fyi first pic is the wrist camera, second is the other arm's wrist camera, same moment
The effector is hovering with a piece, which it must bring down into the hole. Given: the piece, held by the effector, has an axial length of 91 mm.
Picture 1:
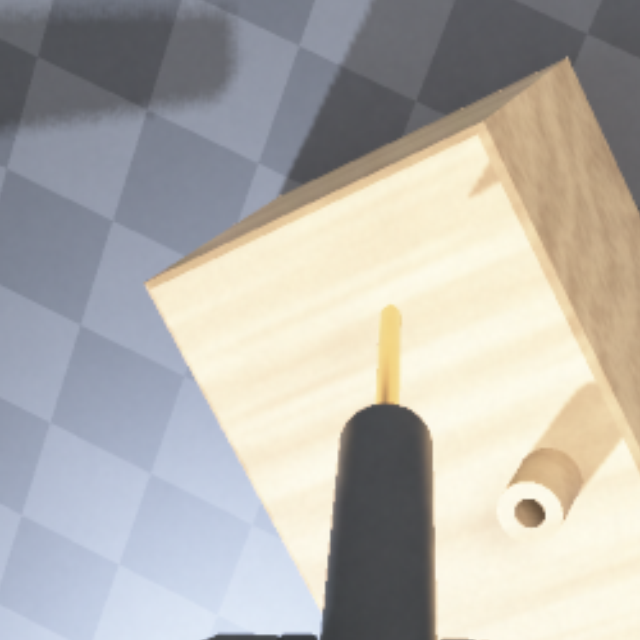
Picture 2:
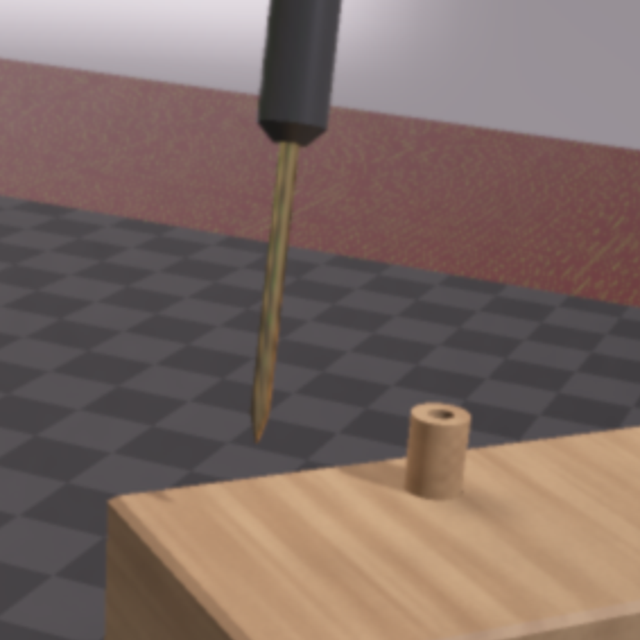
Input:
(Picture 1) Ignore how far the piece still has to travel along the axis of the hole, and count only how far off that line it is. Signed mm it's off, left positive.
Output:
14.9 mm
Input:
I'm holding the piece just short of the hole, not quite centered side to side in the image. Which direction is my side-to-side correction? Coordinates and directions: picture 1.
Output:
Rightward.
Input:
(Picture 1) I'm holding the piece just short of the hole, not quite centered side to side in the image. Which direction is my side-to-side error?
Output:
Leftward.
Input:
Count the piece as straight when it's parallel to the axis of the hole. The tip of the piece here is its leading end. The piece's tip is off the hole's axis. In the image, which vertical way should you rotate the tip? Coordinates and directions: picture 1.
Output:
Down
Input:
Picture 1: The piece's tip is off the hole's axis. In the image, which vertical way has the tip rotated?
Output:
Up
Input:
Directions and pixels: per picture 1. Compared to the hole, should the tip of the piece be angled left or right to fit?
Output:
Right.
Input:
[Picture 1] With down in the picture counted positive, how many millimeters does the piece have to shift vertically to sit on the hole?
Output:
21.9 mm
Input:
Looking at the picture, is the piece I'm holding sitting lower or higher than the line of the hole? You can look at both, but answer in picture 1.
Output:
higher
